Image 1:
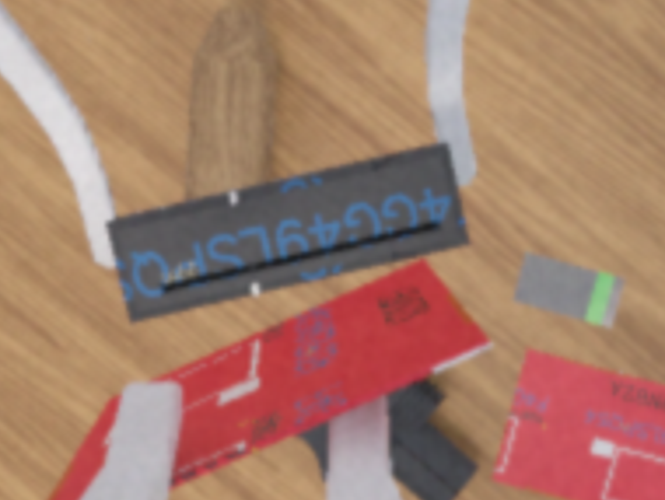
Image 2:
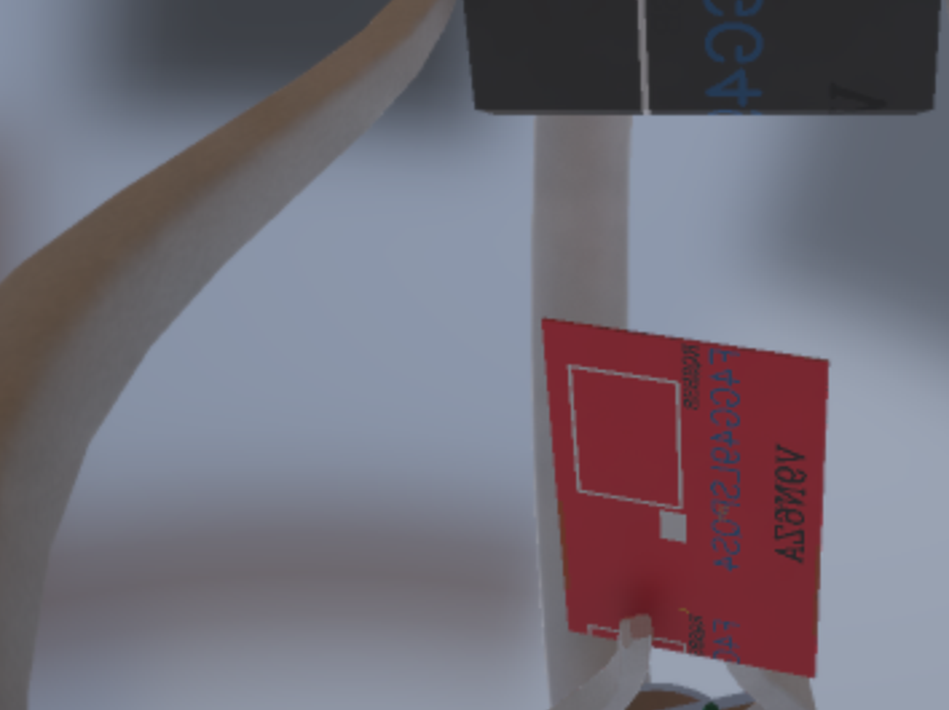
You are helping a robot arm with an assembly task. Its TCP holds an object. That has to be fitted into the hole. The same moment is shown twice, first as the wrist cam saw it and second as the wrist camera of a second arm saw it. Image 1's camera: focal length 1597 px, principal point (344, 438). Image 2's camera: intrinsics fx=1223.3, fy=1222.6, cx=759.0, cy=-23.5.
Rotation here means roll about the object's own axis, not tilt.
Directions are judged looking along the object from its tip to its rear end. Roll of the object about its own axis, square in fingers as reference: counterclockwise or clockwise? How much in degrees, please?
26° clockwise
